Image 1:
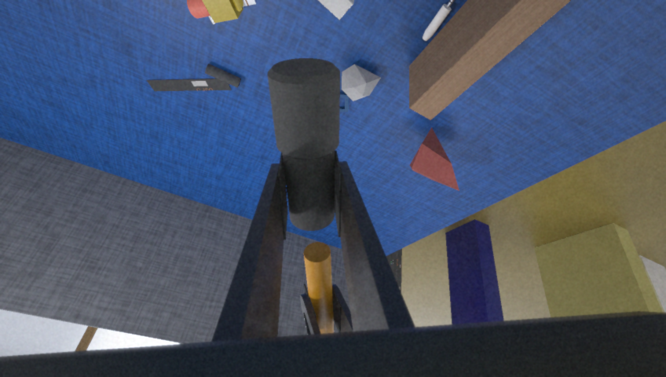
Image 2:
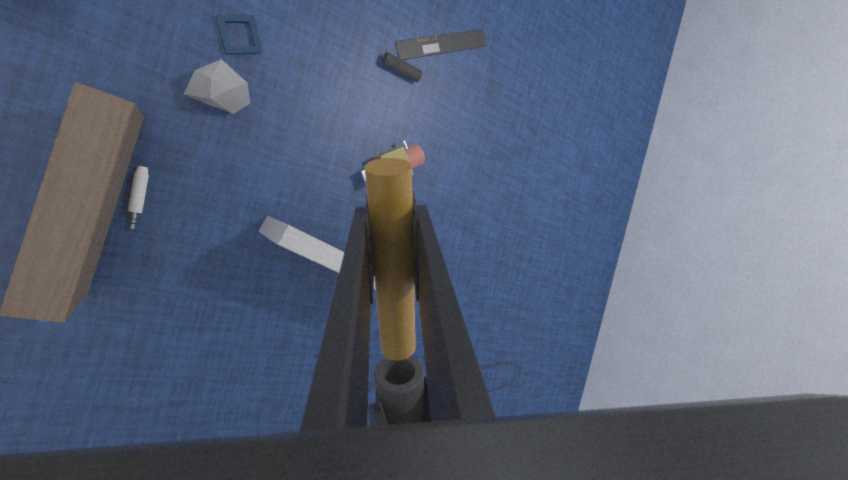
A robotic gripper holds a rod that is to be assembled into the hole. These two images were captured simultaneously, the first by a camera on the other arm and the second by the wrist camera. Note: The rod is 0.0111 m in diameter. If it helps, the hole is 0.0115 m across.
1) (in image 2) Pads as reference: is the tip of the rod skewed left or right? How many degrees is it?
1 degree right
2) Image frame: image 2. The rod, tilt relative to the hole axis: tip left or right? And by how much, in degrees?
1 degree right
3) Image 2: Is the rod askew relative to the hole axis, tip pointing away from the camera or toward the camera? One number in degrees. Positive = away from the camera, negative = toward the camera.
2
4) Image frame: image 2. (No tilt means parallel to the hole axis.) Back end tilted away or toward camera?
toward
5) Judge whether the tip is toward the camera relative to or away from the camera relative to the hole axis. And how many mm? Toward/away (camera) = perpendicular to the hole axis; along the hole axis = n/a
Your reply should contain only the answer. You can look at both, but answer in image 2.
4.3 mm toward
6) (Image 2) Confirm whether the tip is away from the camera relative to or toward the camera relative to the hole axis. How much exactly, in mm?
4.3 mm toward
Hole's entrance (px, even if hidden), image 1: (312, 215)
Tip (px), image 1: (317, 251)
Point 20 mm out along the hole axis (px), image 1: (314, 250)
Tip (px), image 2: (398, 346)
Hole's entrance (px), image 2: (399, 371)
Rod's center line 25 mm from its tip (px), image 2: (394, 284)
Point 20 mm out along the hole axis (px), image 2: (397, 328)
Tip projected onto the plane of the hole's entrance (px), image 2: (399, 381)
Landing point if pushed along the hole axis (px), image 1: (315, 222)
